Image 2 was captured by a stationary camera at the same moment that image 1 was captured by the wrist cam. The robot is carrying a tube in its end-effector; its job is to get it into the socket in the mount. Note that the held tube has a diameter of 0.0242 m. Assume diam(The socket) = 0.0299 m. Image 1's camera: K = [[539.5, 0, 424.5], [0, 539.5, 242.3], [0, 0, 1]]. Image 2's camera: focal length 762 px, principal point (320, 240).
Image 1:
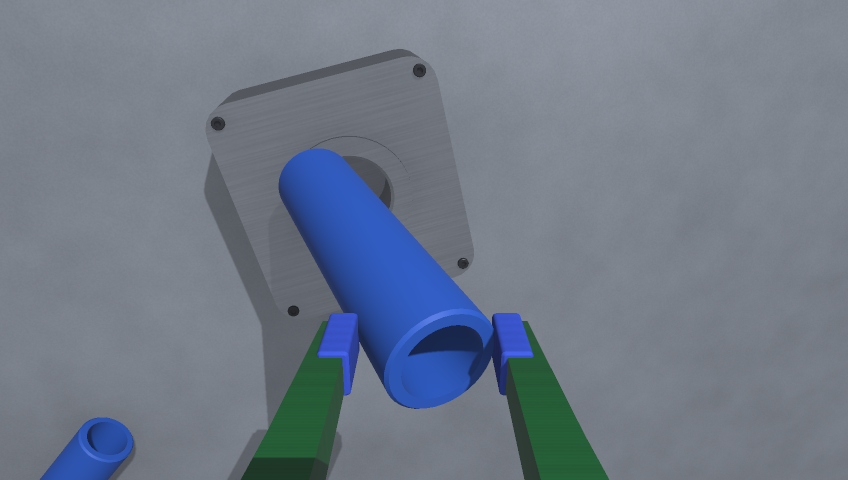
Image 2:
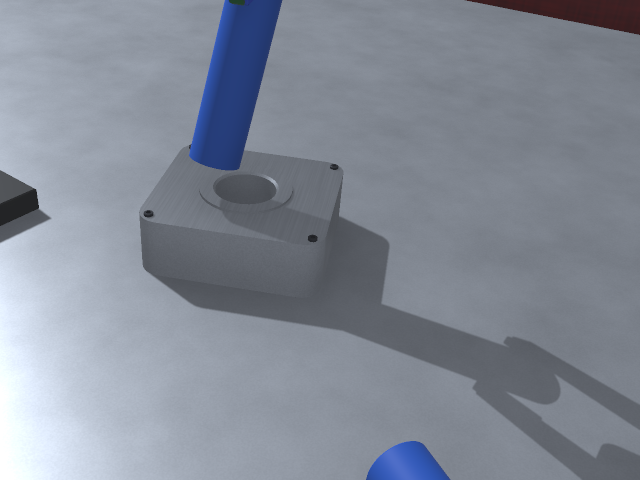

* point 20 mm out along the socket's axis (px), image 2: (247, 150)
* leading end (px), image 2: (214, 160)
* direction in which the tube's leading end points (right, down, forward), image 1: [-0.43, -0.46, 0.78]
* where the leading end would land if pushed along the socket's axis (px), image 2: (214, 191)
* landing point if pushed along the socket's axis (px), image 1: (317, 169)
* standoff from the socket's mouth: 1.65 cm
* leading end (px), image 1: (316, 184)
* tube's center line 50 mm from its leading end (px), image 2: (239, 56)
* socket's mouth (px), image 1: (350, 198)

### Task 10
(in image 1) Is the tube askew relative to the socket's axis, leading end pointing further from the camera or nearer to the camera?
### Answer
nearer

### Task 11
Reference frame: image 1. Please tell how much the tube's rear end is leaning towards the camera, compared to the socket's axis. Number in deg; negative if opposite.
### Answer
-5
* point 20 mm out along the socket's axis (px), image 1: (352, 218)
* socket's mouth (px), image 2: (246, 187)
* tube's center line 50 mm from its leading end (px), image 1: (369, 259)

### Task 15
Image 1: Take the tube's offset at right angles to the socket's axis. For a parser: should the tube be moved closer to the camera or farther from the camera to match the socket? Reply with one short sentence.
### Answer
It should be moved farther from the camera.

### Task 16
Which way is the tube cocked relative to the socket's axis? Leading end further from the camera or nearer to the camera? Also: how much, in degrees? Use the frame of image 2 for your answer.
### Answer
nearer, 12°

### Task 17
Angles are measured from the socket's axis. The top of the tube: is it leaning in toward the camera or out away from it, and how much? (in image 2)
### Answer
Out away from the camera, 12 degrees

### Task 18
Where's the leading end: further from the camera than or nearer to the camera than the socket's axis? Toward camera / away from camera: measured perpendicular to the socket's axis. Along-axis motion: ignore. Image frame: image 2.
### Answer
nearer
